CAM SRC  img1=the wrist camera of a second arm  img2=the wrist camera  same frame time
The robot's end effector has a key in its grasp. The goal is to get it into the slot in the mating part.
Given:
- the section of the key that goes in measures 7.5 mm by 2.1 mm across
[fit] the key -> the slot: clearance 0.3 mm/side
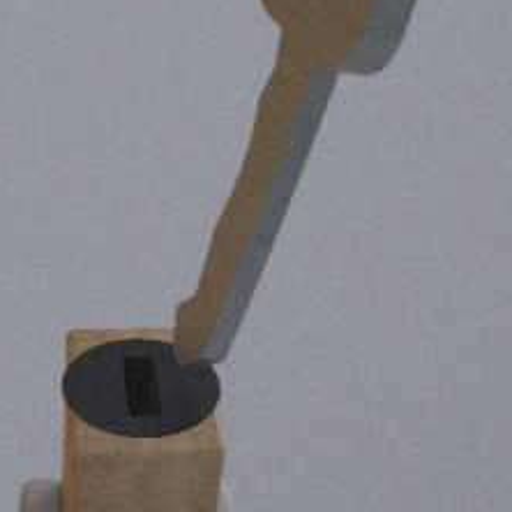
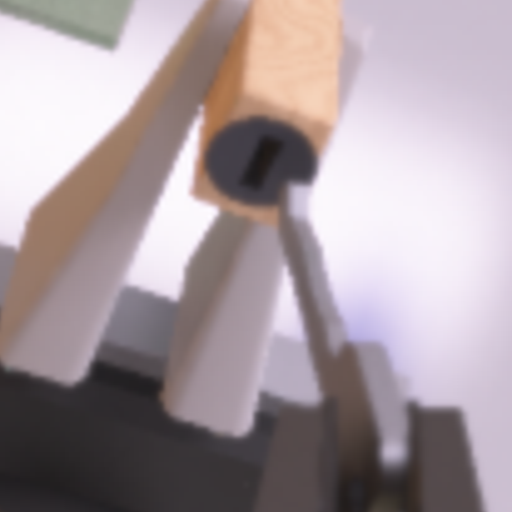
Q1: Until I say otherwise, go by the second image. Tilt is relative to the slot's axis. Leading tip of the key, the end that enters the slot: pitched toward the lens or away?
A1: Toward the lens
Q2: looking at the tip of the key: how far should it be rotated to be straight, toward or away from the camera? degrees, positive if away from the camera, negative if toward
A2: +4°
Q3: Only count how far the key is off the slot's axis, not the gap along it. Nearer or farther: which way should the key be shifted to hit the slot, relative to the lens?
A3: Nearer
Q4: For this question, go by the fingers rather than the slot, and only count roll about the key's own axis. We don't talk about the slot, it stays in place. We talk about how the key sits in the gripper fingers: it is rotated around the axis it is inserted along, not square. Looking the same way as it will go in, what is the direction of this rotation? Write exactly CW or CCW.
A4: CW
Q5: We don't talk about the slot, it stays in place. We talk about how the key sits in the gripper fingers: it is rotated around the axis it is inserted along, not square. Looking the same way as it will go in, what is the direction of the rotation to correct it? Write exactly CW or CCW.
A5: CCW
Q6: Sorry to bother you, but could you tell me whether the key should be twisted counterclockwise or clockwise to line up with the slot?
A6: Clockwise
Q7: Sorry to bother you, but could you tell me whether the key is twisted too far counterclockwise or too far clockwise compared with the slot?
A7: Counterclockwise
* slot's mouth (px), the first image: x=141, y=386
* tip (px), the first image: x=188, y=359
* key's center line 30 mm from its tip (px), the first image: x=311, y=33
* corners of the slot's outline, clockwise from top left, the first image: x=121, y=357, x=152, y=356, x=162, y=416, x=129, y=417
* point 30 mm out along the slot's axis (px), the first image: x=160, y=60
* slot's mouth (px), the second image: x=261, y=162
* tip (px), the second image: x=289, y=189
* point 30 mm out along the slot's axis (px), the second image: x=243, y=340
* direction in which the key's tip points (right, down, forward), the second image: [-0.21, -0.81, 0.55]
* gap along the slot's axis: 3 mm
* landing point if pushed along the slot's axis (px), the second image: x=290, y=174
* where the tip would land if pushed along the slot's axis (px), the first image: x=185, y=385
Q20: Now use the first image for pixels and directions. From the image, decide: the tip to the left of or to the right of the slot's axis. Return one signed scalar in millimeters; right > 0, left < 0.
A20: 4
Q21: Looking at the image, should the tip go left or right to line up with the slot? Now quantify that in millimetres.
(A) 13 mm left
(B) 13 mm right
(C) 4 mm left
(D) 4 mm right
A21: C
